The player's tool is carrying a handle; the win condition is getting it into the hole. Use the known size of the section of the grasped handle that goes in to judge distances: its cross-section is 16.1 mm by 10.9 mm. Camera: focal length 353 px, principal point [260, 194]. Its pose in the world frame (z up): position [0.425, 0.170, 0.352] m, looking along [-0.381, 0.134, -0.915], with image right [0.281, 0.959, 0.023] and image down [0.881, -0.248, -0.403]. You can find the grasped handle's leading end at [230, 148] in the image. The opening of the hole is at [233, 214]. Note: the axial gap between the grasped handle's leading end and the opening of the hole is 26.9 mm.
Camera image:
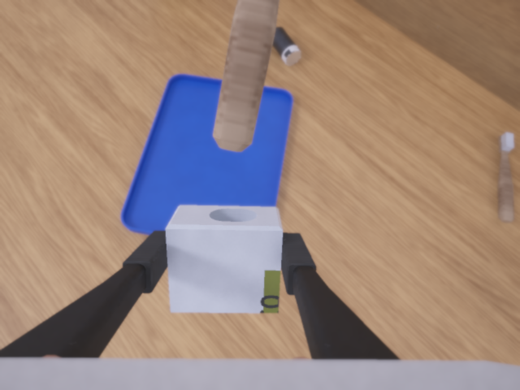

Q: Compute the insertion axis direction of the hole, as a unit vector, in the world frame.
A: [0.71, -0.22, -0.67]
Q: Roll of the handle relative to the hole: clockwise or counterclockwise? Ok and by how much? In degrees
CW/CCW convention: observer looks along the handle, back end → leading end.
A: clockwise, 1°
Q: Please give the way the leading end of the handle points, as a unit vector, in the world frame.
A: [0.63, -0.39, -0.67]
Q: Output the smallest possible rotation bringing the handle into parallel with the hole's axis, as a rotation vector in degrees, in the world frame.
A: [6, -3, 8]
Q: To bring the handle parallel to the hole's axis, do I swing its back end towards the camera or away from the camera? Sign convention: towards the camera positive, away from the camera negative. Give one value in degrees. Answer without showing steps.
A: -2
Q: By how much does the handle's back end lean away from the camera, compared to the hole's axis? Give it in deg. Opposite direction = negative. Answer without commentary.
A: -2
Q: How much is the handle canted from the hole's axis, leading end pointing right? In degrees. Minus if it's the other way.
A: -10
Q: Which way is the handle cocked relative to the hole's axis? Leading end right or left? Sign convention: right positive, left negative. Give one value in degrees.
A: -10
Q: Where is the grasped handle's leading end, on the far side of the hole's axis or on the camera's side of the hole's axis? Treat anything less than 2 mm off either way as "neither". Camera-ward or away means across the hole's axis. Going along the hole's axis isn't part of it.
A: far side
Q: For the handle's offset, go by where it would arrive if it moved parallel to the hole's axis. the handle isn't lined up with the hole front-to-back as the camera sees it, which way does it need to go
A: forward, toward the camera
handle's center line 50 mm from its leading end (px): [256, 16]
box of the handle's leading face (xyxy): [218, 145, 242, 152]
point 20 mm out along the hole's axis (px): [233, 168]
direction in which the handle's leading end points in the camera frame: [-0.21, 0.92, 0.32]
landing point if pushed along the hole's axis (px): [230, 210]
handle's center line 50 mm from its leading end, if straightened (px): [230, 13]
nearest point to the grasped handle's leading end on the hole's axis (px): [233, 151]
